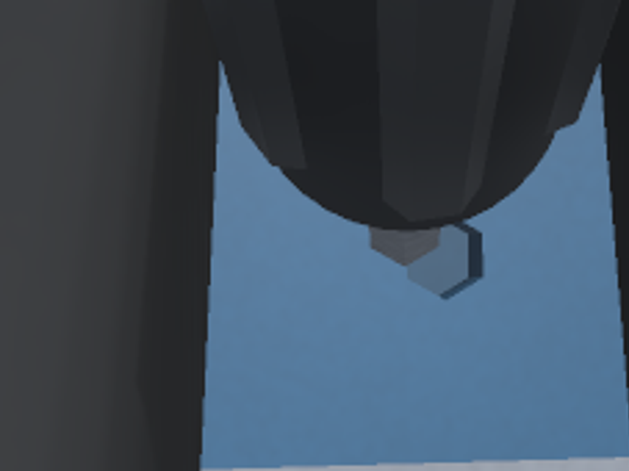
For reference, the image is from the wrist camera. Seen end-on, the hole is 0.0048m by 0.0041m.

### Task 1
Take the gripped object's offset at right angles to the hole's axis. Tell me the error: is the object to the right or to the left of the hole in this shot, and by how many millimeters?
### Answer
To the left, 4.1 millimeters

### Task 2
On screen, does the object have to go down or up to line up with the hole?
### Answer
Down

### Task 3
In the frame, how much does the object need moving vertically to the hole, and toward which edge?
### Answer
1.3 mm, toward the bottom edge

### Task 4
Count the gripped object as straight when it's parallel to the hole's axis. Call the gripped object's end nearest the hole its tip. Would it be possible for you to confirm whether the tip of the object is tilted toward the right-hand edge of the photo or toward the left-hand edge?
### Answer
It is tilted toward the right-hand edge.

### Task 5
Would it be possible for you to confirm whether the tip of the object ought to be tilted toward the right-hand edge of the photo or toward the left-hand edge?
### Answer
It ought to be tilted toward the left-hand edge.

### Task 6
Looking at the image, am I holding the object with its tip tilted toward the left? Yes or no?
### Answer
No

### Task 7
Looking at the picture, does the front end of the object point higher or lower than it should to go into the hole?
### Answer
lower

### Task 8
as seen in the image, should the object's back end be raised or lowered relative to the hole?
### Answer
it should be lowered.
